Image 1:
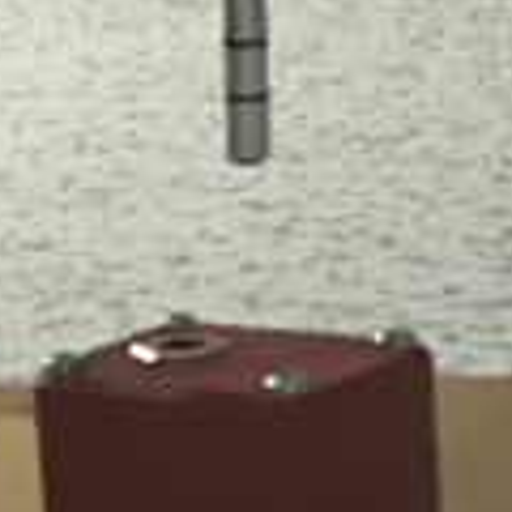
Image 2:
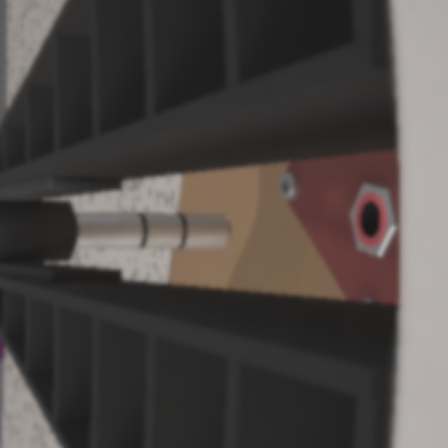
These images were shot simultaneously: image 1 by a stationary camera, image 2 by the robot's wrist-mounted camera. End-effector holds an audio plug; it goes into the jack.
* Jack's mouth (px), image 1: (181, 344)
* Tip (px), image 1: (249, 163)
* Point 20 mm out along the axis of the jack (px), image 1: (171, 205)
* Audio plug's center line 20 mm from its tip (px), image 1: (245, 19)
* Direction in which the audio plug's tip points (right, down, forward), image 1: [0.05, 0.95, 0.30]
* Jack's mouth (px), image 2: (370, 219)
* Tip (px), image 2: (225, 230)
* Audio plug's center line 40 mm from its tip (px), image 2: (11, 231)
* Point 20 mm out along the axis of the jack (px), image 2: (278, 218)
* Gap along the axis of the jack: 24.5 mm
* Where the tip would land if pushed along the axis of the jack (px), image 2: (336, 230)
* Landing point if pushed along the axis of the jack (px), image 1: (260, 334)
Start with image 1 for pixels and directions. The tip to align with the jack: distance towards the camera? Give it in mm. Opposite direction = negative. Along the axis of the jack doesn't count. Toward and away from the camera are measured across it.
2.8
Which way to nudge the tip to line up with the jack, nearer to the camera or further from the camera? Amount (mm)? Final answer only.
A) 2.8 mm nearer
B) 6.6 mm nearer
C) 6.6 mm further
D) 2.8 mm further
A
